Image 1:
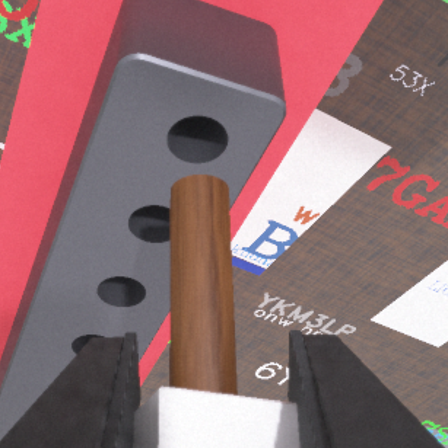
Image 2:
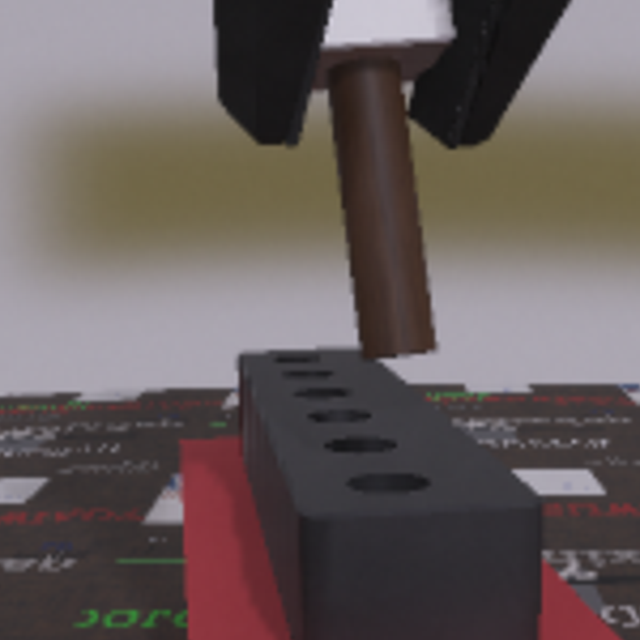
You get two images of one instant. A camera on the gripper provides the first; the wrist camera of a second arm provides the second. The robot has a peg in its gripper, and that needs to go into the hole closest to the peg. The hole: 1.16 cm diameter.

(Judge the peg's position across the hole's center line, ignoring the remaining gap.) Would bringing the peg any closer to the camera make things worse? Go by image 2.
Yes
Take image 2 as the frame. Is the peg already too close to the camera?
Yes
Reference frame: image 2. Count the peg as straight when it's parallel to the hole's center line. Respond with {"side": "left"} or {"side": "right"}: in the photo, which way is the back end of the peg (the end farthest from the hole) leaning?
{"side": "left"}
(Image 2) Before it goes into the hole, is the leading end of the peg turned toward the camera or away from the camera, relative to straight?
toward
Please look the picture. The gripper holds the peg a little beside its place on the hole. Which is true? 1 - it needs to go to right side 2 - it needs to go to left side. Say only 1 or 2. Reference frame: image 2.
2
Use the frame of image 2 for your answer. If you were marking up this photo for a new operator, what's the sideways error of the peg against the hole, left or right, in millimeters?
Right, 2 mm
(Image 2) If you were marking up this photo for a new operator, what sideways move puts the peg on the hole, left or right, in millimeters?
Left, 2 mm
